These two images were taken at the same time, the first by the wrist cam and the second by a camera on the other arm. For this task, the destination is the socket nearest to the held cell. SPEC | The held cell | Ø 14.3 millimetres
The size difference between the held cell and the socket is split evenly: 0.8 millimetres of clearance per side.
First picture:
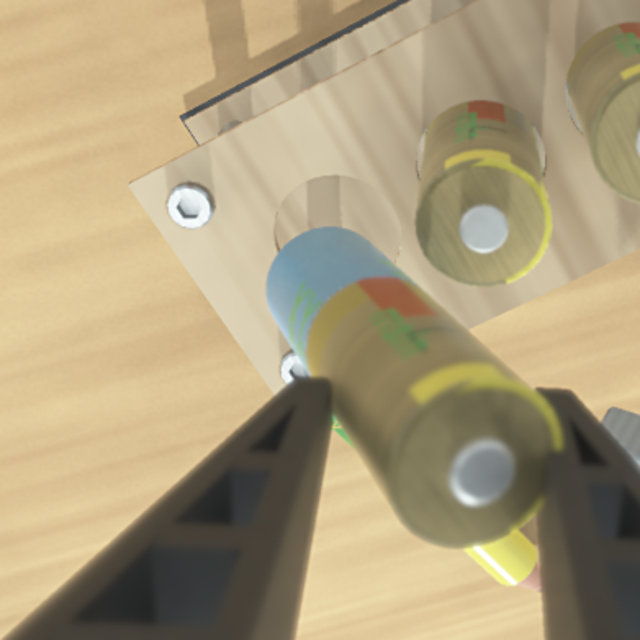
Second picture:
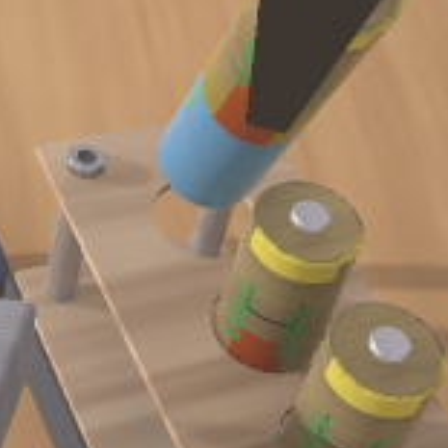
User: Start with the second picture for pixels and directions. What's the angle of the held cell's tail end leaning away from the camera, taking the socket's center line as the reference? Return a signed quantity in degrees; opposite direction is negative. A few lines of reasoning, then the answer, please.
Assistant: Tip at (208, 160)
10 mm back along its center line: (230, 131)
If it were straight, that would be at (224, 108)
The difference has a component of 16.4 px closer to the camera
At about 5.11 px/mm, that's 16.4 / 5.11 = 3.2 mm
Its tail end leans asin(3.2 / 10) = 19° that way, so its tip points farther from the camera
Final answer: -19
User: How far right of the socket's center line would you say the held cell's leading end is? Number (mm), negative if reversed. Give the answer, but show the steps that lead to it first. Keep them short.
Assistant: Tip at (208, 160), socket at (207, 216)
Gap along the axis ≈ 10.7 mm
Pushed straight in, it lands at (193, 212)
Its miss has a component of 14.5 px left
Scale that way ≈ 7.02 px/mm
Offset = 14.5 / 7.02 = 2.1 mm
Final answer: -2.1
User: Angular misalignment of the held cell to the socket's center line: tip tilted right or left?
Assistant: Left
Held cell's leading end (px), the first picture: (327, 285)
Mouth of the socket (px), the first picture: (337, 236)
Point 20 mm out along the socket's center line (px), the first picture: (318, 303)
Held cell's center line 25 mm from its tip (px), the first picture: (387, 357)
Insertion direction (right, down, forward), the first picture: [-0.05, -0.43, 0.90]
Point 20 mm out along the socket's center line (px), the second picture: (238, 115)
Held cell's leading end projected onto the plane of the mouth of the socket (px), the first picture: (337, 251)
